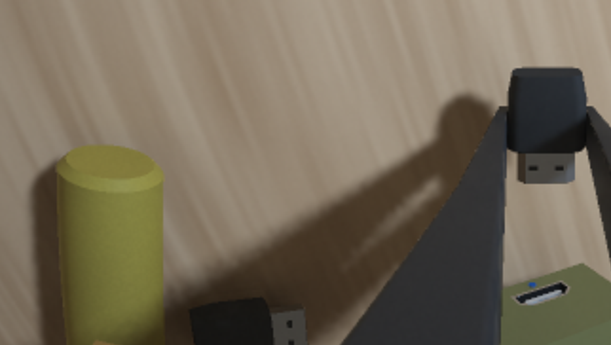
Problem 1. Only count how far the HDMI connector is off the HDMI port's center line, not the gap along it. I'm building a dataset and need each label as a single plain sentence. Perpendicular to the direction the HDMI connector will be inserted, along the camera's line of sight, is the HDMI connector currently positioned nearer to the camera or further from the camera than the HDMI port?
It is positioned nearer to the camera.
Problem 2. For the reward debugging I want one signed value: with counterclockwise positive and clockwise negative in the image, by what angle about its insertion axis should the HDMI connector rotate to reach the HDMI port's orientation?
31.3°
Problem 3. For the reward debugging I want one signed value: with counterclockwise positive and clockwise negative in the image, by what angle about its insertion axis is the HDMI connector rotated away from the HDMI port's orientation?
-31.3°
